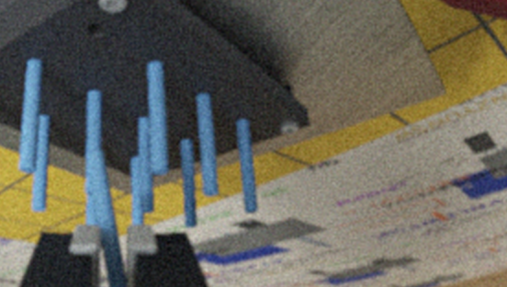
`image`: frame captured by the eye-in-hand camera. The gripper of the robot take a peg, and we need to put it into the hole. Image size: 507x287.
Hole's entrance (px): (96, 29)
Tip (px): (94, 153)
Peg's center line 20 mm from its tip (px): (109, 235)
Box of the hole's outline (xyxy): [87, 24, 105, 35]
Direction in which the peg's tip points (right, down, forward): [-0.18, -0.90, 0.40]
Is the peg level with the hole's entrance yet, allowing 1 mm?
No
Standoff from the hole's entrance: 28.7 mm
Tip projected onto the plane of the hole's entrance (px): (96, 50)
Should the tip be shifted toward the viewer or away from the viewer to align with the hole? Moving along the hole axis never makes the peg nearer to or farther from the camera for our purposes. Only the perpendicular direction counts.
Toward
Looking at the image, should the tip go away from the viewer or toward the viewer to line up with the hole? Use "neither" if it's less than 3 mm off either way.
Toward
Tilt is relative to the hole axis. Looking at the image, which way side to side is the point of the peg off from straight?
Left
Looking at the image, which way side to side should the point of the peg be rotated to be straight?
Right
